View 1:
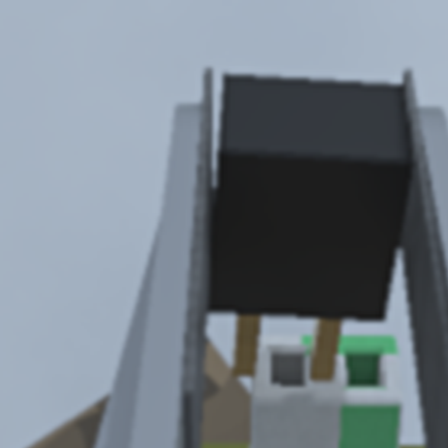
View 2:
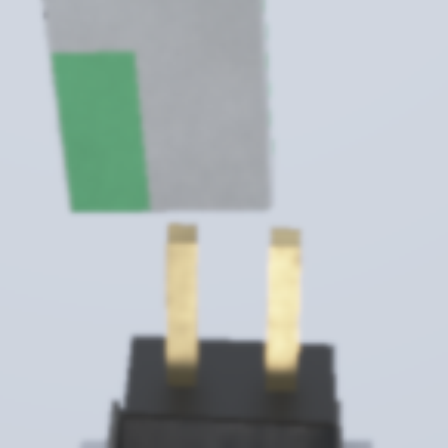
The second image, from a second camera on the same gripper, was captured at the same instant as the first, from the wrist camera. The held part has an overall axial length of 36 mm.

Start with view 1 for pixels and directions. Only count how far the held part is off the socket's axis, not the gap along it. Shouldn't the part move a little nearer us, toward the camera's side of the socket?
No
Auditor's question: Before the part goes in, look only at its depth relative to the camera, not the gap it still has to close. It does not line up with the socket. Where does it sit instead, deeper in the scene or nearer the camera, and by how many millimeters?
Nearer the camera, 3 mm
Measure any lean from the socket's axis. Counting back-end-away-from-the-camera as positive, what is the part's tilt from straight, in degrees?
-4 degrees
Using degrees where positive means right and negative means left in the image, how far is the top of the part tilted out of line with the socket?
4°
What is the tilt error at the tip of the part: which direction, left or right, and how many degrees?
Left, 4°
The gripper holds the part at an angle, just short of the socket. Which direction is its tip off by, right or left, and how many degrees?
Left, 4 degrees
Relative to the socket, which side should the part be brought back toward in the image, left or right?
Right
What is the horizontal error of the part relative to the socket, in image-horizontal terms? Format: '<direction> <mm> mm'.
left 5 mm
